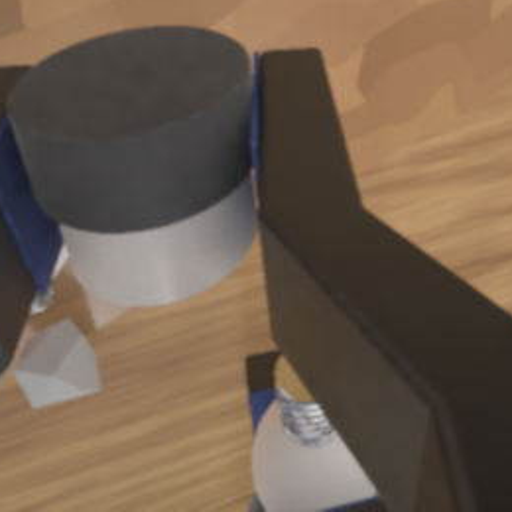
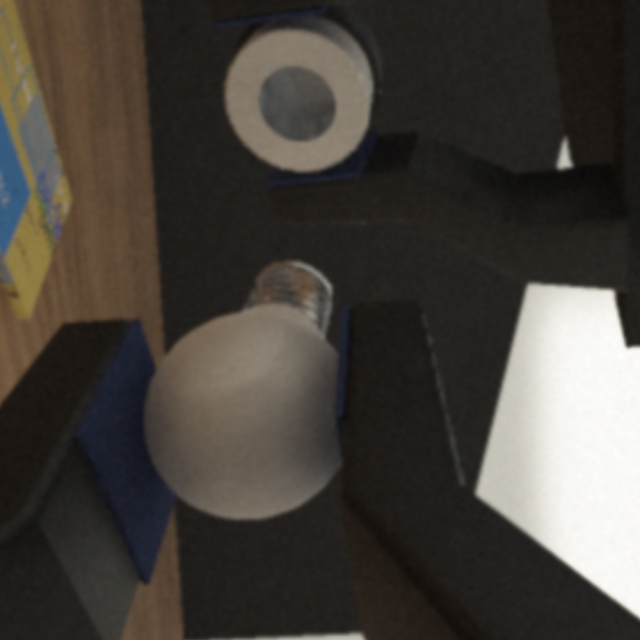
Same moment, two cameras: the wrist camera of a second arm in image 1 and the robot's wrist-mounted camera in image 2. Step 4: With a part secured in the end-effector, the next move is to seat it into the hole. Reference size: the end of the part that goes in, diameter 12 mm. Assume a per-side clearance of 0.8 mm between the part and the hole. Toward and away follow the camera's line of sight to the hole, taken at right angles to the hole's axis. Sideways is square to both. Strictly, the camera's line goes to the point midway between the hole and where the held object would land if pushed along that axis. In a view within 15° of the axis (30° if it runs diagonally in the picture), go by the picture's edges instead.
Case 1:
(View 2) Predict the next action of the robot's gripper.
Swing the part's tail end 2 degrees right, pivoting on its leading end. Move the part 8.5 mm left and 16.2 mm closer to the camera. Then guide it straight in.
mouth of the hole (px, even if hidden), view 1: [167, 233]
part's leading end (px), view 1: [309, 369]
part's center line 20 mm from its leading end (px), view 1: [314, 436]
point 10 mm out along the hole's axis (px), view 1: [178, 284]
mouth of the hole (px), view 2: [297, 105]
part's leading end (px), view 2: [294, 293]
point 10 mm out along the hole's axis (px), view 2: [289, 124]
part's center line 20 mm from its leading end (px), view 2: [265, 378]
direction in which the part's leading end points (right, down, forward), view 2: [0.00, -0.55, 0.83]
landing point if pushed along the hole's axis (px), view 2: [317, 199]
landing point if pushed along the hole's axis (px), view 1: [297, 217]
